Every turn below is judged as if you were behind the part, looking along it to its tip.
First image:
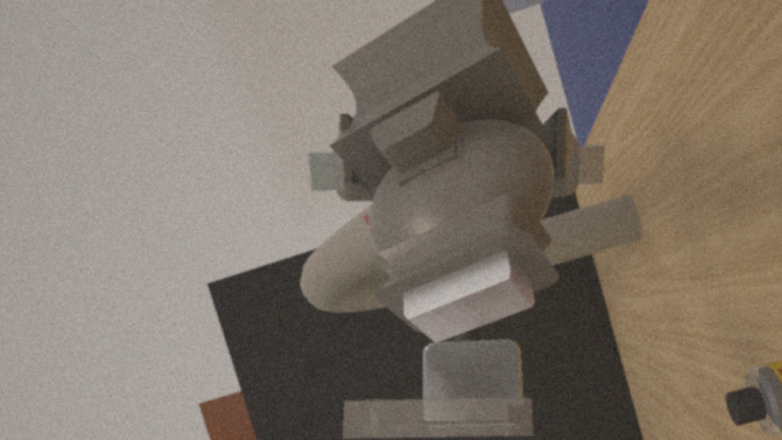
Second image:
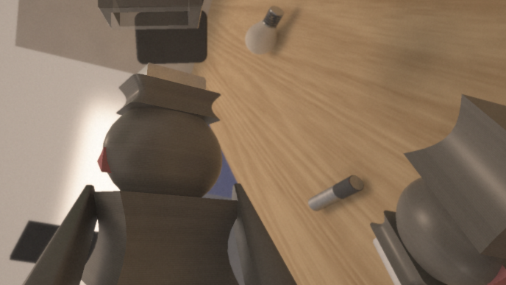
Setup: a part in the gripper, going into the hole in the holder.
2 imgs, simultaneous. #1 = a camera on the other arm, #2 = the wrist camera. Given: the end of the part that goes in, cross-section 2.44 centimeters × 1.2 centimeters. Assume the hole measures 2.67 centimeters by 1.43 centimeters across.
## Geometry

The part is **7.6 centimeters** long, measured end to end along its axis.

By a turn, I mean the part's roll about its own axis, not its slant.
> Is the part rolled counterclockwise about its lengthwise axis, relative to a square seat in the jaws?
no
